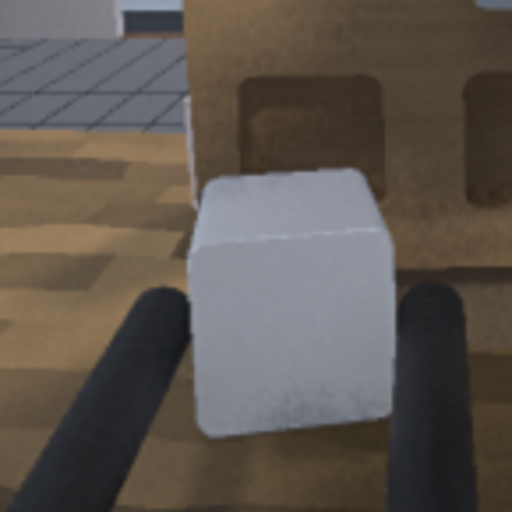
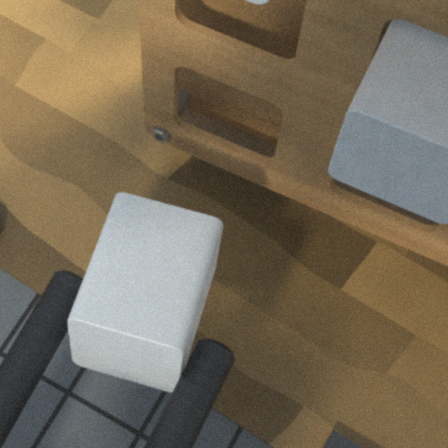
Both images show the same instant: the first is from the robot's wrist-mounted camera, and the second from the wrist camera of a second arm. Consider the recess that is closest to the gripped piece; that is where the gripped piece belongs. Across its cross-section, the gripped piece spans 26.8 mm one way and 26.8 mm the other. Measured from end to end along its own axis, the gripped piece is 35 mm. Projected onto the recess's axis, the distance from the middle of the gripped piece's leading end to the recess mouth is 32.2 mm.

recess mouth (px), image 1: (311, 145)
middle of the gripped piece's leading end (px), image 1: (288, 250)
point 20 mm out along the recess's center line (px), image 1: (298, 181)
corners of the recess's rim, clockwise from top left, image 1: (234, 76), (382, 74), (386, 211), (243, 214)
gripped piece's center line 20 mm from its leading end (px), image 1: (292, 292)
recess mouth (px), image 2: (225, 117)
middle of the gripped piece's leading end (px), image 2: (167, 232)
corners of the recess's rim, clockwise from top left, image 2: (174, 62), (284, 108), (272, 166), (174, 124)
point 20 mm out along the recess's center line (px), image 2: (190, 179)
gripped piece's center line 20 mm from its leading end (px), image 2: (143, 301)
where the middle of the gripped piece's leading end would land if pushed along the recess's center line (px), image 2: (222, 131)
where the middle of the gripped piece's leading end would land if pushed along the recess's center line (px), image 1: (311, 181)
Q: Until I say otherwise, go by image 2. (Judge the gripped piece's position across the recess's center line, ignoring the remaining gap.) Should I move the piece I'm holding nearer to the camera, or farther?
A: I should move it nearer.
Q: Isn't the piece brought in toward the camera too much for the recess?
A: No
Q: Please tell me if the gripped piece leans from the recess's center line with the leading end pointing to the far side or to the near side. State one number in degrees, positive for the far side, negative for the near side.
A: +8
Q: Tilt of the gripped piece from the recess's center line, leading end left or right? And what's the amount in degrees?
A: 8 deg left
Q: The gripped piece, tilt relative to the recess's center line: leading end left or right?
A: left
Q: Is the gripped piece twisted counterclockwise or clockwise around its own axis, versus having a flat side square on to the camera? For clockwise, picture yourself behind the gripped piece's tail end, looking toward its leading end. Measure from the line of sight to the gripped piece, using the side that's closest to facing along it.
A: counterclockwise
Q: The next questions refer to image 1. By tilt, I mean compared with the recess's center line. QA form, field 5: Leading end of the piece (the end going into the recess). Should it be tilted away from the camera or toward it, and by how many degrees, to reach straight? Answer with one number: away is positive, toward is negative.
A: -10°
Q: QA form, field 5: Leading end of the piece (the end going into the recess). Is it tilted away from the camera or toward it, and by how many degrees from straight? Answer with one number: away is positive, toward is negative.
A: 10°
